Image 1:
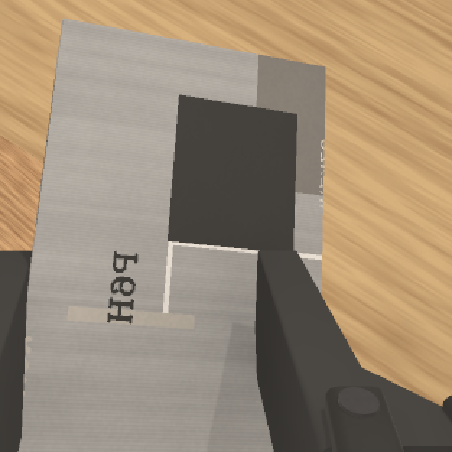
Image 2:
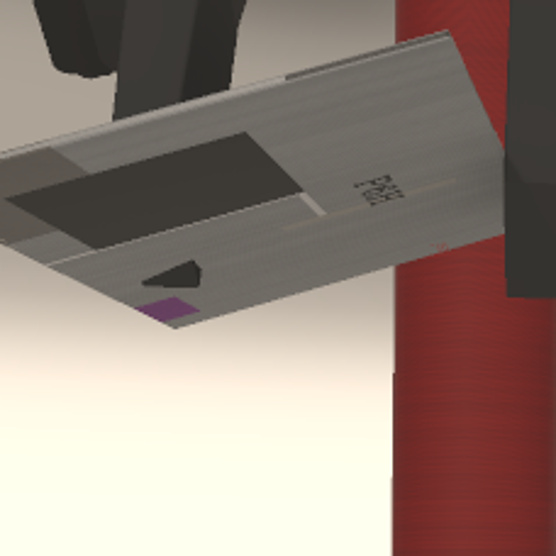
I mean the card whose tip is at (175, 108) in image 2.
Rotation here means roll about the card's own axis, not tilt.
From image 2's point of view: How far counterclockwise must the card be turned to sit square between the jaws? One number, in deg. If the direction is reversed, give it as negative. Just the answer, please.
-18
